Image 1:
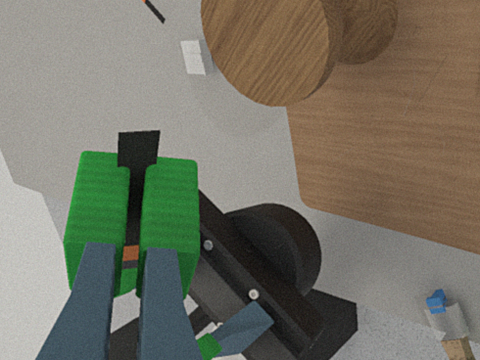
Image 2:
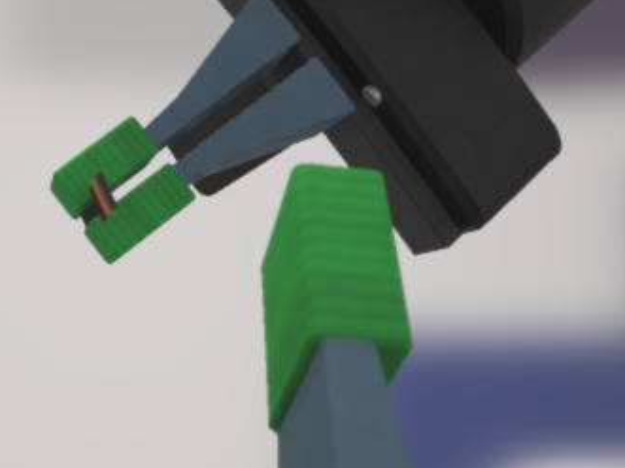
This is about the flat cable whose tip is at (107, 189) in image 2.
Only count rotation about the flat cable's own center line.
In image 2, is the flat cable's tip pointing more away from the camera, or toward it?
Toward

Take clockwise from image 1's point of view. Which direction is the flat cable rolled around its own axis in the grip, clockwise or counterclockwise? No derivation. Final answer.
Counterclockwise

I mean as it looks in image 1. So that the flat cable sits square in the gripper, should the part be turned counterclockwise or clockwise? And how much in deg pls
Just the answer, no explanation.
12.5 degrees clockwise

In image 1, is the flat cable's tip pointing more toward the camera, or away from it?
Away

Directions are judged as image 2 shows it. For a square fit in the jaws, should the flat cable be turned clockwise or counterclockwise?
Counterclockwise
